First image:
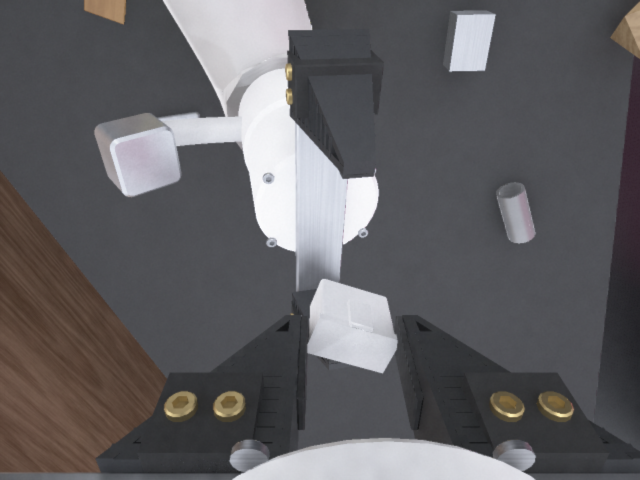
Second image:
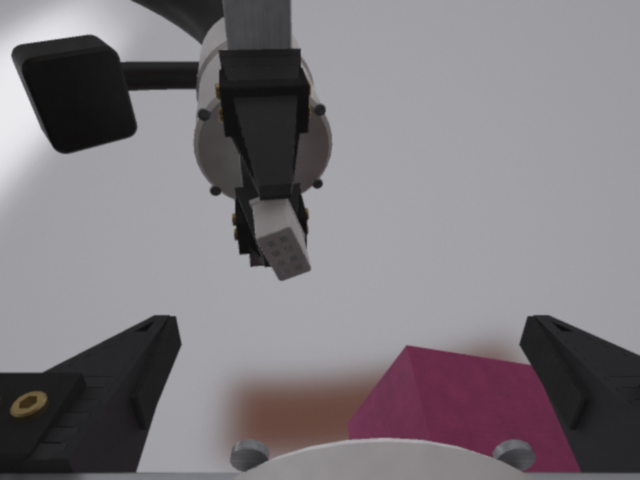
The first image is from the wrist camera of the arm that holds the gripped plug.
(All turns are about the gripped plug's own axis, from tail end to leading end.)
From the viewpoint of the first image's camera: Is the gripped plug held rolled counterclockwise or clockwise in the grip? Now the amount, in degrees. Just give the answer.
19° clockwise

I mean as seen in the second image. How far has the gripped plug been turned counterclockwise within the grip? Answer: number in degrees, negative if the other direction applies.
19

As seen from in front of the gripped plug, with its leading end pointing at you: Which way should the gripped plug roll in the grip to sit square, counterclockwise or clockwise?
clockwise
